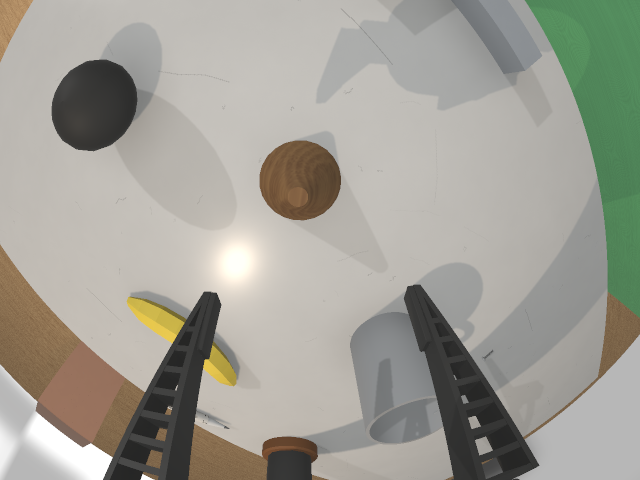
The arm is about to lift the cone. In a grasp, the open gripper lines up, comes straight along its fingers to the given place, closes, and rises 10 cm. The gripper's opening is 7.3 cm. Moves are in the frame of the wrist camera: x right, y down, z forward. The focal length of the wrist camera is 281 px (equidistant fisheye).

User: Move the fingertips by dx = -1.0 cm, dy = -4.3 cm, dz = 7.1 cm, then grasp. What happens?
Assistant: It slips out of the fingers as they lift.

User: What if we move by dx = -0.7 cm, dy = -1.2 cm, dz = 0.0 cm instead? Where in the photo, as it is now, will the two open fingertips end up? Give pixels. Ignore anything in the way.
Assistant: [201, 266] and [388, 260]

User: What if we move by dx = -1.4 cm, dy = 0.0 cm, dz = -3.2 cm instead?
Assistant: [142, 315] and [390, 314]

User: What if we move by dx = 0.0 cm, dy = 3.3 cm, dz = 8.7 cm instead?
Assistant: [264, 318] and [367, 314]

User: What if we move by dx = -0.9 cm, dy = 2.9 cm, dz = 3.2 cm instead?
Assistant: [228, 339] and [368, 336]

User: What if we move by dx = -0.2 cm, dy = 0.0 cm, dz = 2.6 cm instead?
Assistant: [233, 287] and [384, 282]

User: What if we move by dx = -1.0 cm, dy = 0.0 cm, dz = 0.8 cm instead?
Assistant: [204, 293] and [375, 289]

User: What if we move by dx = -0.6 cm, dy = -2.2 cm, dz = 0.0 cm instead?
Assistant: [204, 243] and [392, 237]
